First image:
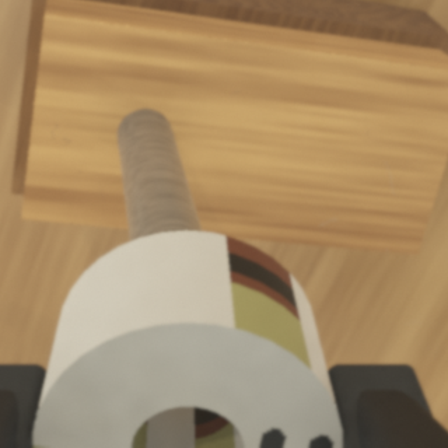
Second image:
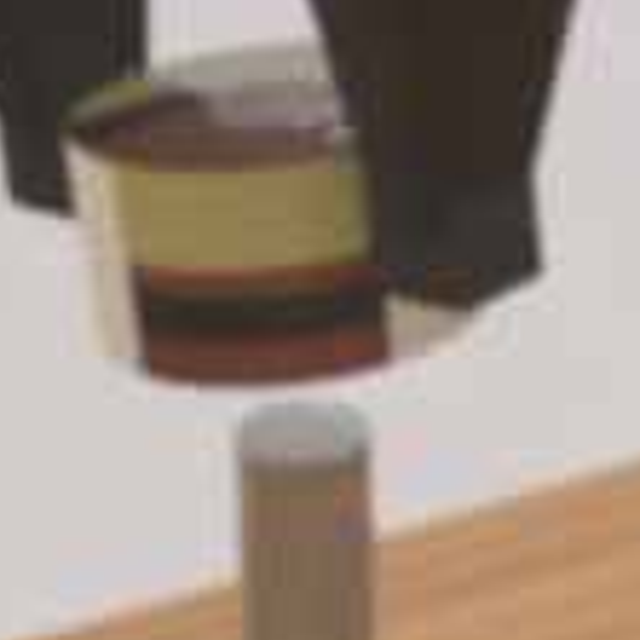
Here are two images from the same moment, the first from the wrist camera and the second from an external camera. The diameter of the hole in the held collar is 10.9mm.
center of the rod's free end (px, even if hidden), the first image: (178,292)
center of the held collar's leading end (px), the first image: (186,342)
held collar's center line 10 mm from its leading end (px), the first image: (187,403)
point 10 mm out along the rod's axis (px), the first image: (188,342)
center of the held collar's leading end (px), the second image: (296,312)
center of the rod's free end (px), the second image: (302,431)
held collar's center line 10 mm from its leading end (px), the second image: (280,186)
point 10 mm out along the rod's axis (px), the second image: (298,312)
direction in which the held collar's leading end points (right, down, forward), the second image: [0.07, 0.94, 0.34]
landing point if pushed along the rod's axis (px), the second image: (300,430)
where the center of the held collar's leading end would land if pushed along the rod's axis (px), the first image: (176,292)
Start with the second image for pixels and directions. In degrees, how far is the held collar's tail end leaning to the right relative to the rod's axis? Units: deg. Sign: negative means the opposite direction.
-5
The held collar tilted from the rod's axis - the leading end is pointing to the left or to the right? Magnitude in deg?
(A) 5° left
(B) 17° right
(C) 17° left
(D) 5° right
D
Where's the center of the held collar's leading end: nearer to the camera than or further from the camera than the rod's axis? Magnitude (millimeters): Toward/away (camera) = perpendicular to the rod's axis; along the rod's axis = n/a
0.1 mm further
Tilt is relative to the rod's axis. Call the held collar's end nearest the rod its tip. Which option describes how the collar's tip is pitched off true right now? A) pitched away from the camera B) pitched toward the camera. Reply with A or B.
B
